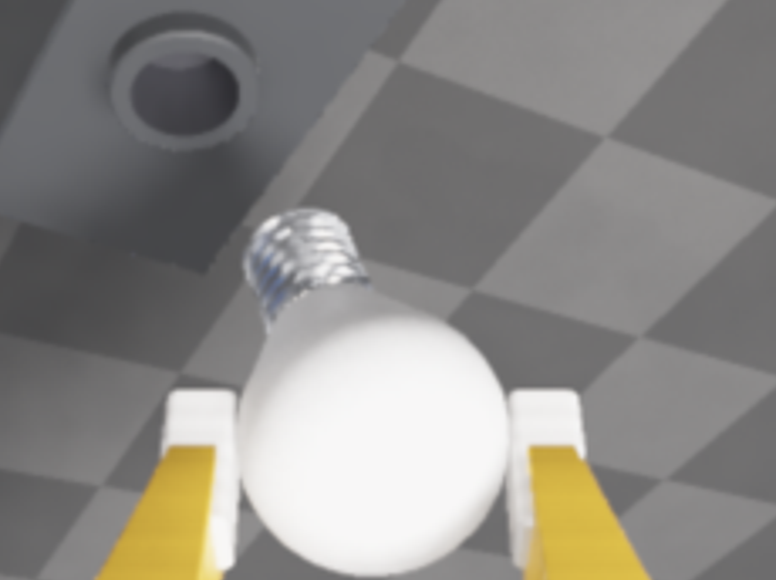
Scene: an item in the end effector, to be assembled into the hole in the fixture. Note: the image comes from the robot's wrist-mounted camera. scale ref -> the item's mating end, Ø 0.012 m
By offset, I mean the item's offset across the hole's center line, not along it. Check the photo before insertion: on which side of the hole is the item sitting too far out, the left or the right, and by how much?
The right, 9.8 mm
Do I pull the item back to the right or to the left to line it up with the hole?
left
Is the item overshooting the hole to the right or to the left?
right
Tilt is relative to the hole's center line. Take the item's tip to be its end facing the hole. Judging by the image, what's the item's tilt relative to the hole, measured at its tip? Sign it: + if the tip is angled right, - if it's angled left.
-9.5°
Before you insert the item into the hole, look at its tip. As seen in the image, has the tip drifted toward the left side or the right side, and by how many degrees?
The left side, 9.5 degrees
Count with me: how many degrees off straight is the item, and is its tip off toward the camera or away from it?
2.9 degrees, away from the camera.
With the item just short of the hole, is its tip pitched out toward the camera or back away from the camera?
Back away from the camera
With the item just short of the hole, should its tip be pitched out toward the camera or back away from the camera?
Out toward the camera
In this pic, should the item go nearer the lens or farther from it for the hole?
Nearer
